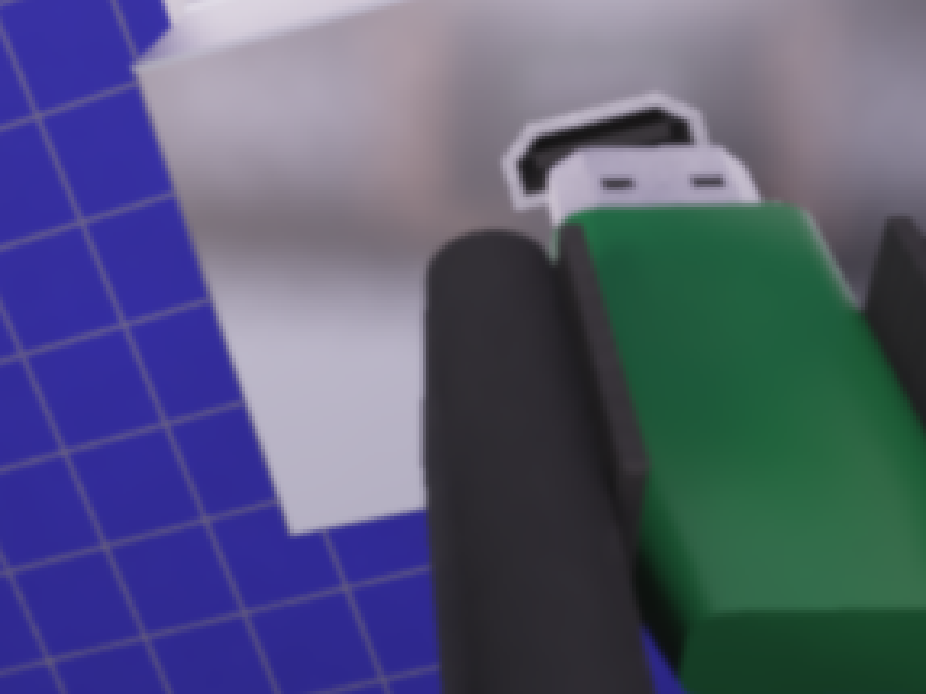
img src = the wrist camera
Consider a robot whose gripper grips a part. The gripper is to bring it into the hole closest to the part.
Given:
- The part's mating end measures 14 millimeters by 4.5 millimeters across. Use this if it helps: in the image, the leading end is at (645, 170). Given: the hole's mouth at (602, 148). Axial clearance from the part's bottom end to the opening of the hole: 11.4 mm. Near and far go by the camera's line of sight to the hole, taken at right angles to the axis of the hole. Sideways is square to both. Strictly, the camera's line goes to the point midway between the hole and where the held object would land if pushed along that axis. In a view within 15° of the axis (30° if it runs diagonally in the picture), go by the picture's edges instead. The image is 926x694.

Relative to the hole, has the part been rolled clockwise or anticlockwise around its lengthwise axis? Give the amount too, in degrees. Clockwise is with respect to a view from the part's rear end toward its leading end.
Clockwise, 16°
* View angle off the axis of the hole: 19°
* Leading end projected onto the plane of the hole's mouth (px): (624, 124)
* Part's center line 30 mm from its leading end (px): (776, 525)

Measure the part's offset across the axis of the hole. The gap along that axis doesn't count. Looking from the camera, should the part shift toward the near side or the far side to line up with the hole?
Far side

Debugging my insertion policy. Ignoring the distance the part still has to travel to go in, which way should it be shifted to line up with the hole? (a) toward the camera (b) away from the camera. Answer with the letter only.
b

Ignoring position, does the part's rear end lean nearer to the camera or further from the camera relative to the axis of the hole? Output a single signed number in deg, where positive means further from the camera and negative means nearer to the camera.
19
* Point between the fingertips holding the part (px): (707, 358)

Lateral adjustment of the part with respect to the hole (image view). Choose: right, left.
Left

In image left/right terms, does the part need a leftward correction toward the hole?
Yes
